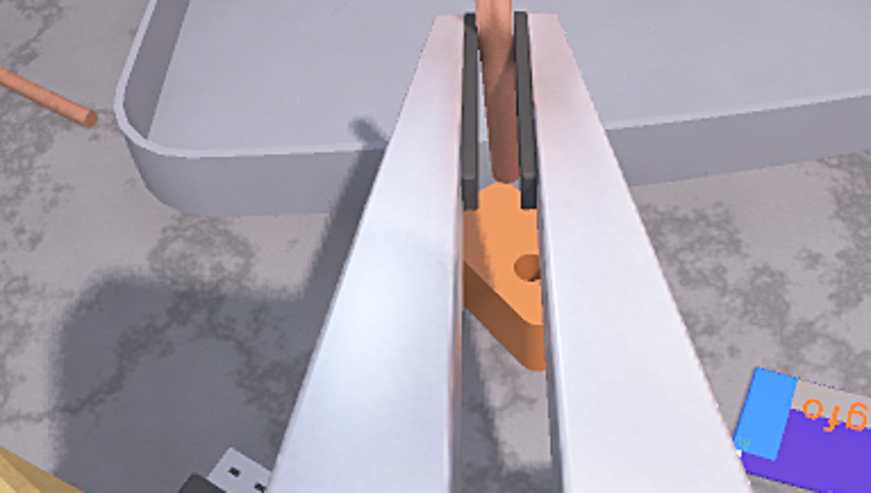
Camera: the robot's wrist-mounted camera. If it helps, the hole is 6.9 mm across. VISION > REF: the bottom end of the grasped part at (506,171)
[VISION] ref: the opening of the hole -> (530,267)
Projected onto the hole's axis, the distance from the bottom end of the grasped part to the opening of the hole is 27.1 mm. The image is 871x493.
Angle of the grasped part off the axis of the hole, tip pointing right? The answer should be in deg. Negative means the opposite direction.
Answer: 2
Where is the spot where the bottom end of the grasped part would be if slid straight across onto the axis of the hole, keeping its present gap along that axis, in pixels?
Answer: (532,181)
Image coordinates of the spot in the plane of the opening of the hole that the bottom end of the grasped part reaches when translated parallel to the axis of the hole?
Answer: (507,257)
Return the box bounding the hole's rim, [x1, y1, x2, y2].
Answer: [513, 253, 547, 281]
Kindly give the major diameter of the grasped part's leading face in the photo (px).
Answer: 30 px
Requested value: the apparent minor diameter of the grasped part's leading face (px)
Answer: 23 px
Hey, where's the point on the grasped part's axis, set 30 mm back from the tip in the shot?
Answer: (497,53)
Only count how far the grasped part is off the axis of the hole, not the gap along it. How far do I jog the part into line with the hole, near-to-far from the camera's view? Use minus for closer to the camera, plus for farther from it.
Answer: -2.4 mm
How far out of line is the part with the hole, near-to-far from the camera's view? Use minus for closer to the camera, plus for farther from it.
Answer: +2.4 mm
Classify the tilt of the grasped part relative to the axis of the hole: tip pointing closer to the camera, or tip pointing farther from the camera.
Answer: farther
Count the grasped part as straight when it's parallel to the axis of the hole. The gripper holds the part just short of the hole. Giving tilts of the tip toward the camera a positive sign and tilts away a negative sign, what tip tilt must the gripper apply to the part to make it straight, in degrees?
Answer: +4°
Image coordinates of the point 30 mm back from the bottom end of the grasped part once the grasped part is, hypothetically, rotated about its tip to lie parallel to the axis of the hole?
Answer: (505,43)
